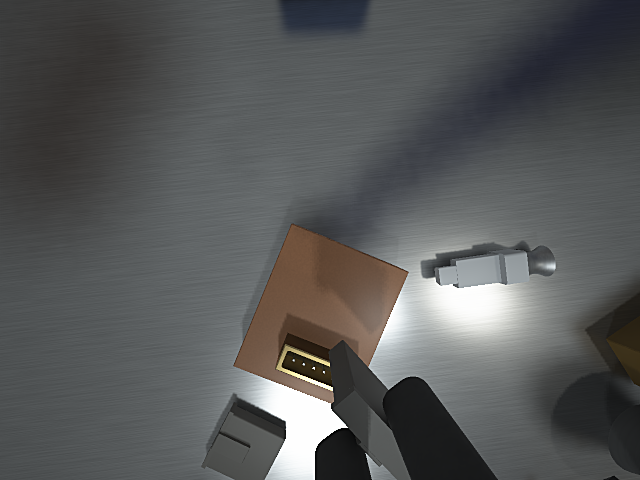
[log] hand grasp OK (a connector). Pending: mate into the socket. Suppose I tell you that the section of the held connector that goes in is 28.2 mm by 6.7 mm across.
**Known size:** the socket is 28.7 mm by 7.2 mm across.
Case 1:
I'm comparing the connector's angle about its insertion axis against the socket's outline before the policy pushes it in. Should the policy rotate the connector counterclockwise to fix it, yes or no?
Yes.
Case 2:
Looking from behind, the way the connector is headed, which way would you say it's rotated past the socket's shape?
Clockwise.
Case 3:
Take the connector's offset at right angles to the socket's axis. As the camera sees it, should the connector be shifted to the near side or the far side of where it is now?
the far side
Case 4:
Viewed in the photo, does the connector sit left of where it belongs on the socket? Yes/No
No
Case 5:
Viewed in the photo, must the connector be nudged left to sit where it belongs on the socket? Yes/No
Yes
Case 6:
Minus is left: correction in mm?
-15.2 mm
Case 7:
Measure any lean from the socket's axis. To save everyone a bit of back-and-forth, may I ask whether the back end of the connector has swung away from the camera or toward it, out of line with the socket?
Away
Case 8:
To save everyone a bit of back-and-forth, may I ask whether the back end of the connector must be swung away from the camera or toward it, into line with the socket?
Toward
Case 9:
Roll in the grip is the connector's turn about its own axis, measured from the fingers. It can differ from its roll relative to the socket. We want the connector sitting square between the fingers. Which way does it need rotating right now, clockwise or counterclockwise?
It needs rotating clockwise, by 4°.
